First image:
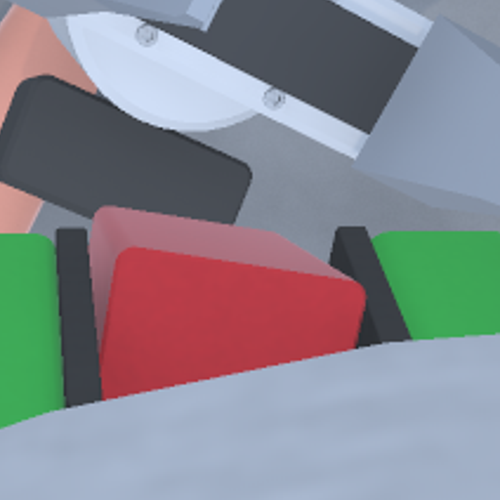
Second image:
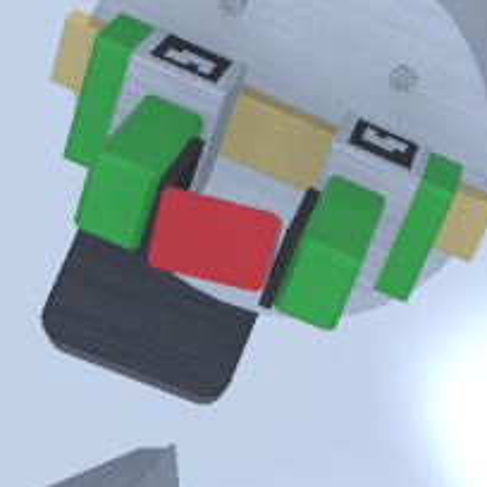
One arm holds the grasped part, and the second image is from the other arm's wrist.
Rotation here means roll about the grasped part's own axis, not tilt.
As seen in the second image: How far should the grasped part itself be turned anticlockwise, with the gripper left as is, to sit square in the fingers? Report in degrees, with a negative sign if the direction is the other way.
-9
